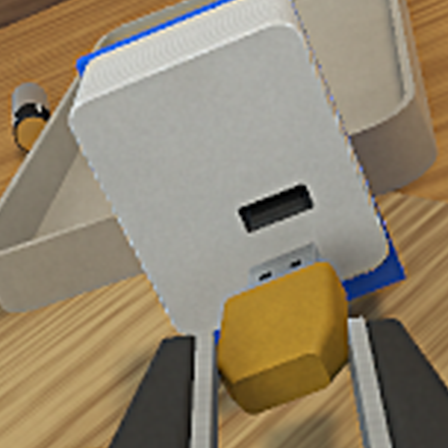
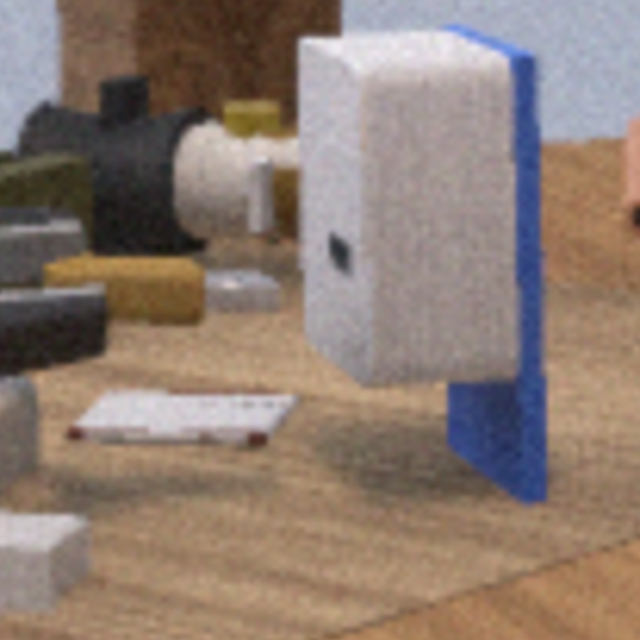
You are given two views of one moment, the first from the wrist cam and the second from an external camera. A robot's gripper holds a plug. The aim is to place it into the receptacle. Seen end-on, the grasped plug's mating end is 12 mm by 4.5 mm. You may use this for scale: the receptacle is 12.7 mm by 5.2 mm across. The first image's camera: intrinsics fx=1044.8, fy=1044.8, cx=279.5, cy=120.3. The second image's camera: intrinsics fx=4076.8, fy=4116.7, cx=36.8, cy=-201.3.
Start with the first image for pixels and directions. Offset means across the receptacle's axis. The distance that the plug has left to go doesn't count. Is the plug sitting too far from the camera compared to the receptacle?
Yes

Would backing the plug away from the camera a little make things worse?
Yes

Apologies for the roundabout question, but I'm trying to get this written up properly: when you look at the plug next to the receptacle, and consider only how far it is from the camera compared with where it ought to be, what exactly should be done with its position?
Move it closer to the camera

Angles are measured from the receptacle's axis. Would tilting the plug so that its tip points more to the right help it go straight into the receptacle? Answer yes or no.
no

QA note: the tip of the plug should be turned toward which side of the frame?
Left

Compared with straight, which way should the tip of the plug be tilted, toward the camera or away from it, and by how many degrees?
Toward the camera, 3°

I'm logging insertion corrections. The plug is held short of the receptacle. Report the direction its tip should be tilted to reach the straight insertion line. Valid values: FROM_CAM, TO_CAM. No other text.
TO_CAM

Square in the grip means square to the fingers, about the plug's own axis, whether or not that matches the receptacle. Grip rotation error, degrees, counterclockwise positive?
+20°
